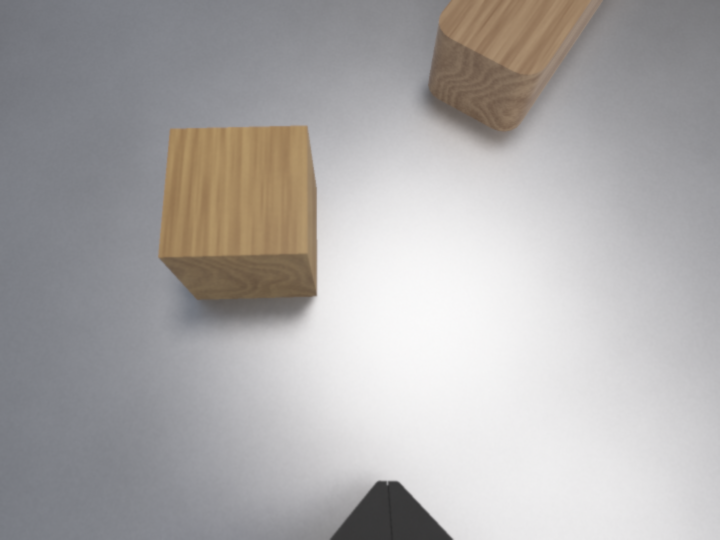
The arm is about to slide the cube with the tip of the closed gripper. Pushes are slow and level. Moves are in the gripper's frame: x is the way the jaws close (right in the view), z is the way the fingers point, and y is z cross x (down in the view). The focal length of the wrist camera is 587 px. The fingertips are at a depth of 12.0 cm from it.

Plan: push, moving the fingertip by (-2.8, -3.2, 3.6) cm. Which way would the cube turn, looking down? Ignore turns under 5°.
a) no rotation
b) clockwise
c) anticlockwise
a

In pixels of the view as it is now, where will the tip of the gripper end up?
(266, 267)
